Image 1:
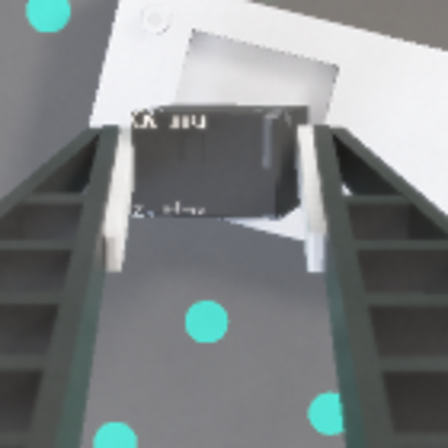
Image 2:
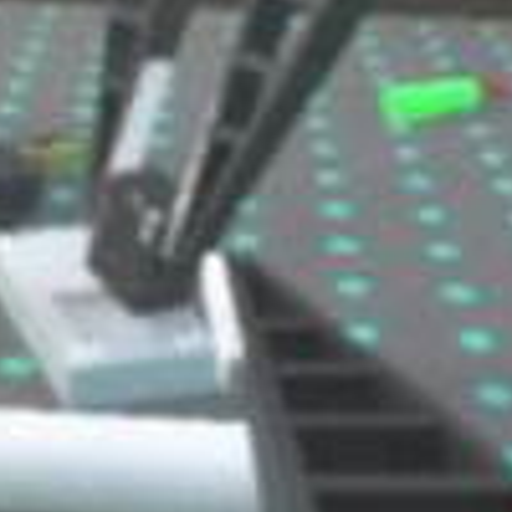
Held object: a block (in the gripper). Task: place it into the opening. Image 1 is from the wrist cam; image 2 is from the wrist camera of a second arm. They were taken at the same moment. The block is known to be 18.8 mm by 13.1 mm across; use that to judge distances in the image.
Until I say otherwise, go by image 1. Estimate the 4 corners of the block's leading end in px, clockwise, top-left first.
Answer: (177, 107), (305, 109), (303, 197), (177, 193)

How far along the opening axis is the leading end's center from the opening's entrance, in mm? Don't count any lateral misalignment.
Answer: 3.8 mm

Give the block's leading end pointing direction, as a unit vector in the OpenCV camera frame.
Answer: [0.24, -0.13, 0.96]

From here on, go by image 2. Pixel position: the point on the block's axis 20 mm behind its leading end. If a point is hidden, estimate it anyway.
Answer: (154, 201)

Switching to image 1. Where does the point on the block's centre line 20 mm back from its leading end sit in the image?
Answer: (208, 164)

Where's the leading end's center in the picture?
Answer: (240, 152)

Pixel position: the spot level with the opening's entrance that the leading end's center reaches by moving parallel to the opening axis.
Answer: (240, 151)

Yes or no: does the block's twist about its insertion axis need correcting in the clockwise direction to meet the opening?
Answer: Yes

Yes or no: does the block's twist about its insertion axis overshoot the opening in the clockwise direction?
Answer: No

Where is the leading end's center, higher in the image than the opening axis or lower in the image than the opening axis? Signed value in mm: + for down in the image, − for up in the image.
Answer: 6.9

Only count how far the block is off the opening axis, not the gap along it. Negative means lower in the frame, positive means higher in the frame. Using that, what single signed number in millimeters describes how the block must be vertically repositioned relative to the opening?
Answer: +6.9 mm

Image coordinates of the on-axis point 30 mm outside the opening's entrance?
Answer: (252, 103)

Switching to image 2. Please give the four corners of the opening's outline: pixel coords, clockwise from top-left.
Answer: (48, 292), (120, 284), (156, 329), (79, 338)

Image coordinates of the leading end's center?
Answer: (135, 288)

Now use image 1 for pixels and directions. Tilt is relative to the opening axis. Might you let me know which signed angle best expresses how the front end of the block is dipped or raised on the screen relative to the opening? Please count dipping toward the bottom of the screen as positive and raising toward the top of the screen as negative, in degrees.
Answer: -1.8°

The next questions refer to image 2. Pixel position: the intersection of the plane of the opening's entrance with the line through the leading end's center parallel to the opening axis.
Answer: (134, 306)

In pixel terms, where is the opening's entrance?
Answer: (100, 310)

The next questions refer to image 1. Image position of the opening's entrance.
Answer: (252, 101)

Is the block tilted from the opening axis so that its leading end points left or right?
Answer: Right

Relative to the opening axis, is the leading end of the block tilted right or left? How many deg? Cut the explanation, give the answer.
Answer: Right, 11.3°

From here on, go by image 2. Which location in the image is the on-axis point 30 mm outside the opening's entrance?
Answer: (105, 165)
